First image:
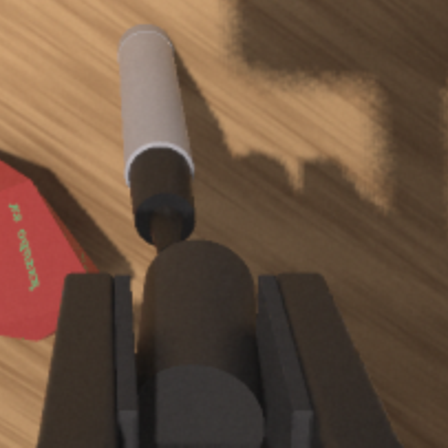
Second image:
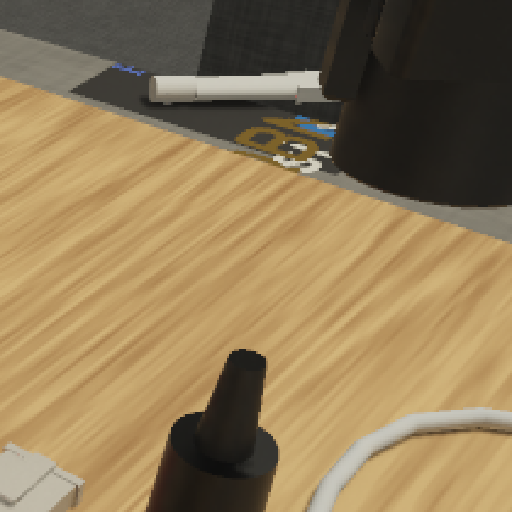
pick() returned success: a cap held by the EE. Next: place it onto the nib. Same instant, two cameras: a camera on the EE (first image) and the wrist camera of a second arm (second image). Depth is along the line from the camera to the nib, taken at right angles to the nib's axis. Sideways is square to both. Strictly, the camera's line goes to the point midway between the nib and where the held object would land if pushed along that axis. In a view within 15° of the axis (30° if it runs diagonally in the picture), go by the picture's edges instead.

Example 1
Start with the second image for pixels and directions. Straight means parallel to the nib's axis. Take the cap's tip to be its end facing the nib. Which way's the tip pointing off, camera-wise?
Toward the camera.
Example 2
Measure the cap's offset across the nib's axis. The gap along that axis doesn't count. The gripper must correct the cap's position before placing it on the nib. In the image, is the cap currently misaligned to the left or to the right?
To the right
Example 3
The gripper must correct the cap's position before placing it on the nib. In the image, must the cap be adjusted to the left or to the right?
To the left
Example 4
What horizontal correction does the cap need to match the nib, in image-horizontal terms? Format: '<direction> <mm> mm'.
left 10 mm
